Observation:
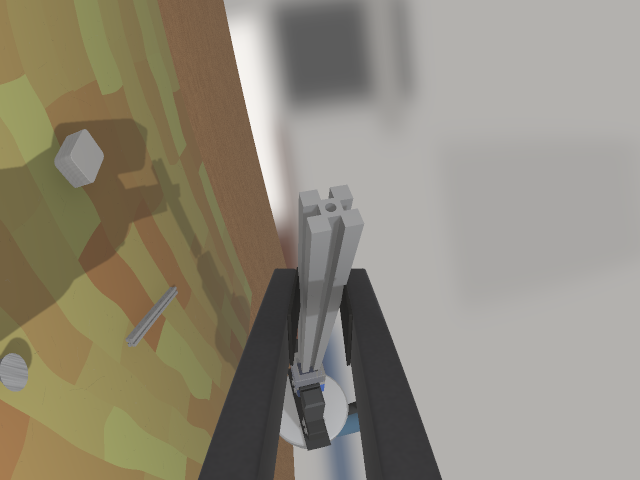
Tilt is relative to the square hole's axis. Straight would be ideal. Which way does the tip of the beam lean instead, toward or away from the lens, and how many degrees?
Away from the lens, 7°
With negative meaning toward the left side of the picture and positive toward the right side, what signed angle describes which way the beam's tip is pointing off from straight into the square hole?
-2°
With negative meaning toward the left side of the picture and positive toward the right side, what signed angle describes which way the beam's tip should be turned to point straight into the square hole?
+2°
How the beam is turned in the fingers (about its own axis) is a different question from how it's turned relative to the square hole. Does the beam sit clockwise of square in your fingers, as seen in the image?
No
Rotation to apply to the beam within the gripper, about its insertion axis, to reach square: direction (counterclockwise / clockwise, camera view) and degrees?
clockwise, 15°
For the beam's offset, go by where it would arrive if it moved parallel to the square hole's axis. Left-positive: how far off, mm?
-1 mm
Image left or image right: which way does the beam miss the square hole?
Image right
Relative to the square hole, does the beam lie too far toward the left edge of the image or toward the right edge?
It lies too far toward the right edge.
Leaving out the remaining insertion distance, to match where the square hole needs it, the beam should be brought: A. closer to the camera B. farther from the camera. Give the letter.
B
